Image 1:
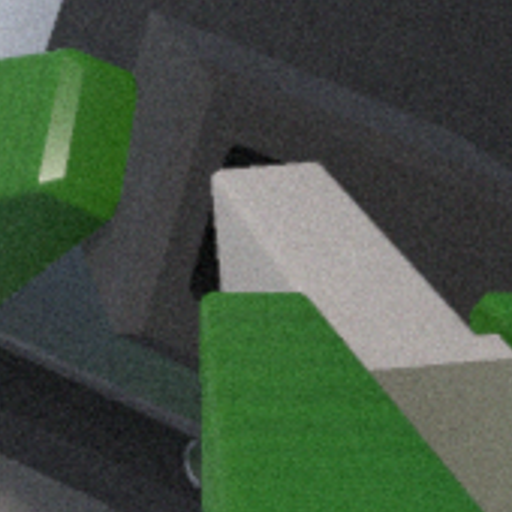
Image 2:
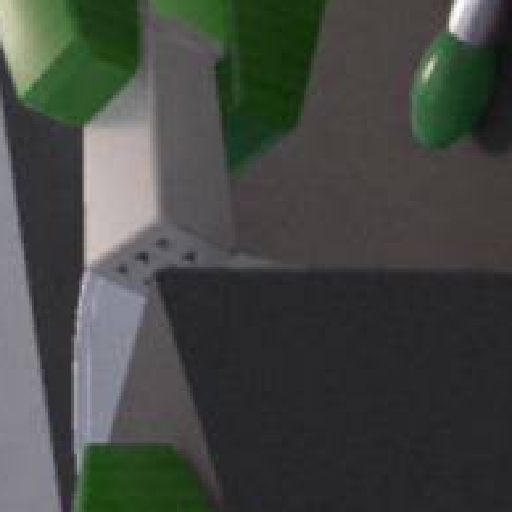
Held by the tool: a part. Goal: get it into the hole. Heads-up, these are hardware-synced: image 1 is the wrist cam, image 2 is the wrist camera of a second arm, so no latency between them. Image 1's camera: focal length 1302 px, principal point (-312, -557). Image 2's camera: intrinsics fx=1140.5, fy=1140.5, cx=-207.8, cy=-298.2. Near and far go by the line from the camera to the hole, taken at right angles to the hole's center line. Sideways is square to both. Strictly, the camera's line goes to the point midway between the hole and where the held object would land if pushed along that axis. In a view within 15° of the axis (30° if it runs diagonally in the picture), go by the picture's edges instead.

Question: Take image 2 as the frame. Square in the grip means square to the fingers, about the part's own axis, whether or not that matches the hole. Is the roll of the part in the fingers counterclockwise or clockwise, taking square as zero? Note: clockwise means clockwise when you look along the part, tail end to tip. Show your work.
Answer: Across its tip, its midline runs from (120, 245) to (199, 282)
Square in the fingers, that would run from (117, 247) to (201, 280)
So it's rolled about 5° counterclockwise
So: Counterclockwise

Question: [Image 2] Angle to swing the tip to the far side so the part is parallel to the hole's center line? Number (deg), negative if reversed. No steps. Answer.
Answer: -3

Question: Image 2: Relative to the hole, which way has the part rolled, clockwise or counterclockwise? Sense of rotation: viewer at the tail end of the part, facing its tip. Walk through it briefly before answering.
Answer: Across its tip, its midline runs from (120, 245) to (199, 282)
Matched to the hole, that would run from (112, 255) to (208, 273)
So it's rolled about 25° counterclockwise
So: Counterclockwise

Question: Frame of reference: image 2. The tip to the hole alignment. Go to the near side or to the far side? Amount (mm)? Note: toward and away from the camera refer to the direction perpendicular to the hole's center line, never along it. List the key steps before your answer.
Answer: Image 2: tip at (159, 264), hole at (224, 345)
Image 1: tip at (273, 244), hole at (264, 242)
Let g be the gap along the axis, d the offset away from image 2's camera, and s the offset to the right in image 2
s ≈ -3.1 mm
In image 2 it looks 7.2 mm out along the axis: 0.86 g - 0.5 d - 0.01 s = 7.2
In image 1 it looks 0.4 mm across the axis (right is positive): 0.98 d + 0.2 s = 0.4
Solving: g = 8.9 mm, d = 1.0 mm
So: Near side, 1.0 mm

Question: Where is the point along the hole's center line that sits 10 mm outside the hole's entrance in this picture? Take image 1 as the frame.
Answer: (303, 294)

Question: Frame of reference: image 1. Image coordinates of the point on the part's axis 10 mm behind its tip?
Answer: (339, 332)

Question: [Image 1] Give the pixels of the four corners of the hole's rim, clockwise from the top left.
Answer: (230, 140), (343, 187), (300, 347), (185, 296)

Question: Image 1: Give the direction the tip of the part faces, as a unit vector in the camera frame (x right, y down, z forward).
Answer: [0.00, 0.02, 1.00]

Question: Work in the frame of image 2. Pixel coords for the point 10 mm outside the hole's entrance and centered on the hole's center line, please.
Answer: (187, 238)

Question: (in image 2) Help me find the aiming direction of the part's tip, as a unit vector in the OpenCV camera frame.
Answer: [-0.19, 0.57, -0.80]

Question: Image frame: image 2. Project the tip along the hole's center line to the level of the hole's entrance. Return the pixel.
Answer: (190, 360)

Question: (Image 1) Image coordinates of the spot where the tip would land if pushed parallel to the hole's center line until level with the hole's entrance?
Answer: (241, 202)

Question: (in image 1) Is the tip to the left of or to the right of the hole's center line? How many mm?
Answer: Left, 1.6 mm

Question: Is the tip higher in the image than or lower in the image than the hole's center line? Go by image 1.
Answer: Higher

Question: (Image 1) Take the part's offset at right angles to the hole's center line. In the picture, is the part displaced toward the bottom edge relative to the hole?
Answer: No
